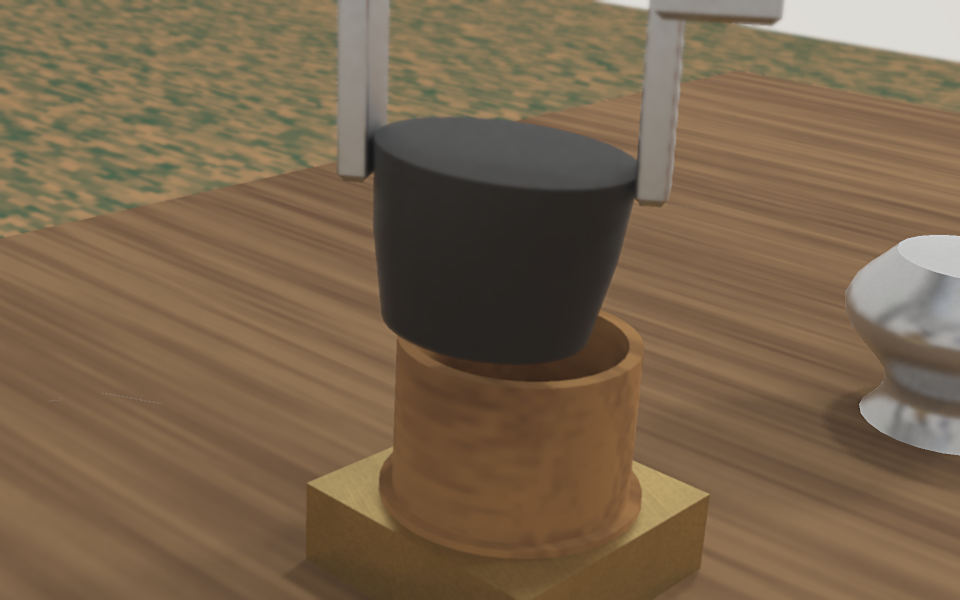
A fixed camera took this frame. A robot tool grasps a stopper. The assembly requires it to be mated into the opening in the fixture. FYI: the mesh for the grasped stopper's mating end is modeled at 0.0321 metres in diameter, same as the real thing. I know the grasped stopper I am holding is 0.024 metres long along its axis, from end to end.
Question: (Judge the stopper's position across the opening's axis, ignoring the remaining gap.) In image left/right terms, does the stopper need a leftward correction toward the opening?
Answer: No
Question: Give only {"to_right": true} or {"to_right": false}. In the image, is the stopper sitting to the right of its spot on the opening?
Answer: {"to_right": false}
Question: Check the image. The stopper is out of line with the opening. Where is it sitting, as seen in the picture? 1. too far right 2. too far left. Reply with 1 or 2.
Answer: 2
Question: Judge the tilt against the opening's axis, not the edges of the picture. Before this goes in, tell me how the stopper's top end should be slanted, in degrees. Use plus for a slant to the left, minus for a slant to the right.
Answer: +4°
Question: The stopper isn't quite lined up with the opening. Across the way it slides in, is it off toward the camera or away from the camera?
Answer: toward
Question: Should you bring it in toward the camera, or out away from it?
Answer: Out away from it
